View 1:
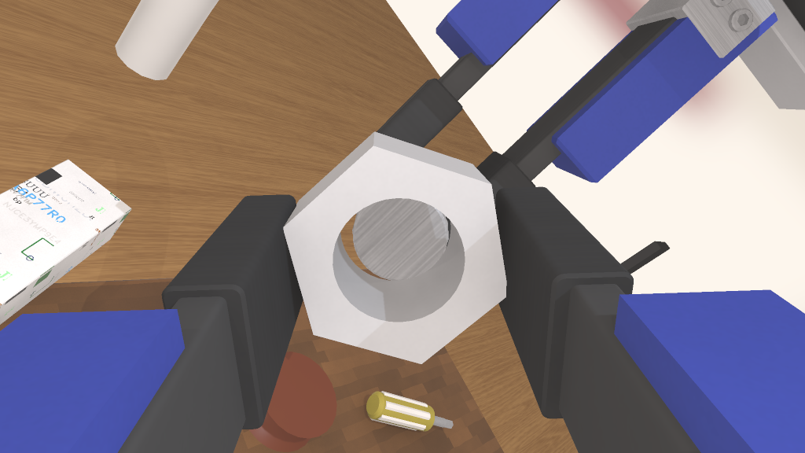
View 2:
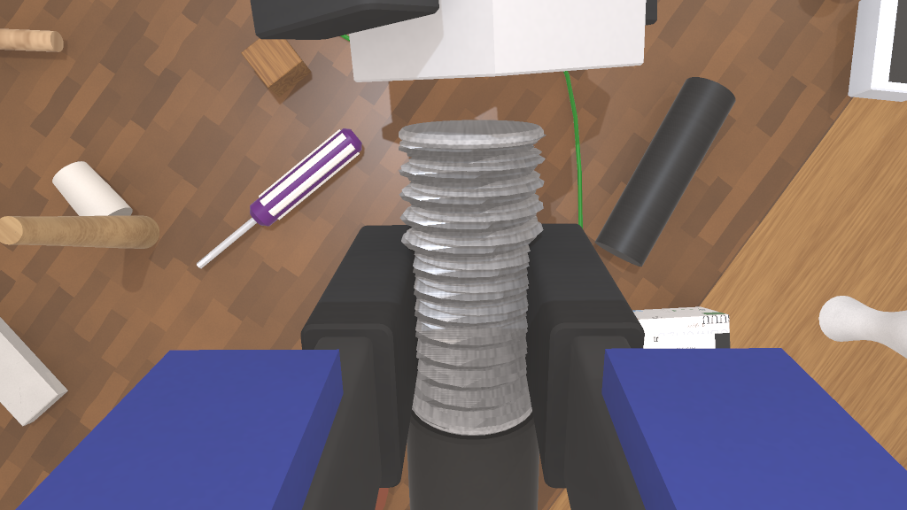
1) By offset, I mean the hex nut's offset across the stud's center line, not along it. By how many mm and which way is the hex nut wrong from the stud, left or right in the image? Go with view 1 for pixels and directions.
1.0 mm left
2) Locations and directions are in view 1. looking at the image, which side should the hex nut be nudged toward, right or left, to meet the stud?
right
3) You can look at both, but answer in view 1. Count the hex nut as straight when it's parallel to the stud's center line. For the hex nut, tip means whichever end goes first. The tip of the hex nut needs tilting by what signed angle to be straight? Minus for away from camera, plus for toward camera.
-2°
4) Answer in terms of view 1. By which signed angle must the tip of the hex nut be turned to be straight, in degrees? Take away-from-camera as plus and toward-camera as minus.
+2°
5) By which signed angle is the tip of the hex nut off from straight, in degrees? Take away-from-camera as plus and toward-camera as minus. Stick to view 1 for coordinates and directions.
-2°
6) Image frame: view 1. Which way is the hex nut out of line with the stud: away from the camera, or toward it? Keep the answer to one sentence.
It is out of line toward the camera.
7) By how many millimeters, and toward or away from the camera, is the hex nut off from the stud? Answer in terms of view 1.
4.3 mm toward the camera.
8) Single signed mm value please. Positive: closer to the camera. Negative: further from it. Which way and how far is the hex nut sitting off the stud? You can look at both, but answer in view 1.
4.3
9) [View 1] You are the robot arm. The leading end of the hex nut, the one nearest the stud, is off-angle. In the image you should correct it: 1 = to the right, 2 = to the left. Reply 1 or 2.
1
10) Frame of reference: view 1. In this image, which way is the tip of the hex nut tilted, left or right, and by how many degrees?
Left, 2 degrees
